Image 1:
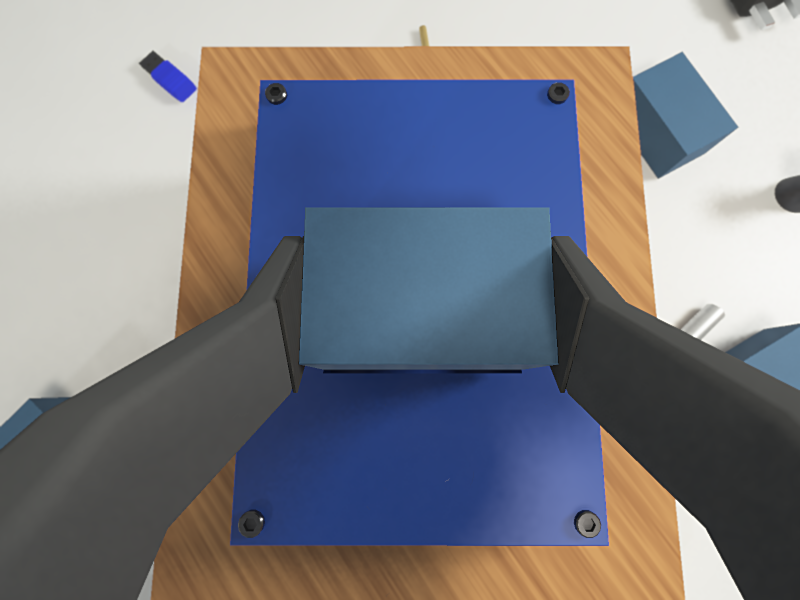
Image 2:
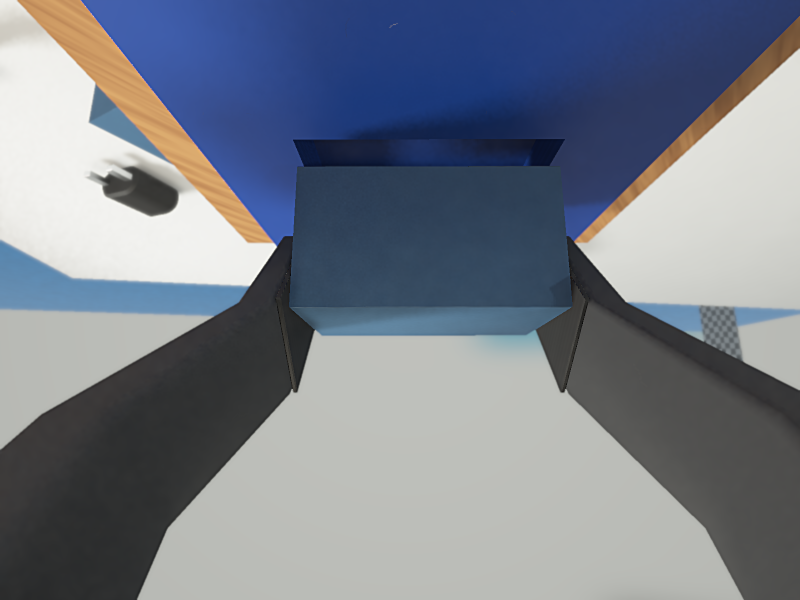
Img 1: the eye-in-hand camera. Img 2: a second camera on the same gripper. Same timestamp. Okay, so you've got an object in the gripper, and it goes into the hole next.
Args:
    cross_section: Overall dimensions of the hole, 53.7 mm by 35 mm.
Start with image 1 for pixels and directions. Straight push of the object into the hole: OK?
Yes. It's lined up and straight, so push it straight in.
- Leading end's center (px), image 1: [423, 307]
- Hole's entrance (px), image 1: [422, 309]
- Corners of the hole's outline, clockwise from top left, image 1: [327, 248], [516, 248], [521, 373], [323, 373]
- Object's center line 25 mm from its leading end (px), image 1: [427, 286]
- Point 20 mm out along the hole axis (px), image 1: [424, 295]
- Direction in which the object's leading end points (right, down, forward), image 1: [0.00, 0.18, 0.98]
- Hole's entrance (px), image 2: [425, 182]
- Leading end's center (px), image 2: [425, 202]
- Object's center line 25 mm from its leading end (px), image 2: [426, 308]
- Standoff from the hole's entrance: 5.4 mm
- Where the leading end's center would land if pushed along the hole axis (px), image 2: [425, 181]
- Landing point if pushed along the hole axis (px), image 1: [422, 310]

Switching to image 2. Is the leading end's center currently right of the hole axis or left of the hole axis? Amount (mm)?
Left, 0.1 mm

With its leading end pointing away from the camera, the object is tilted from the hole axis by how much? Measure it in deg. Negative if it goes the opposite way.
0
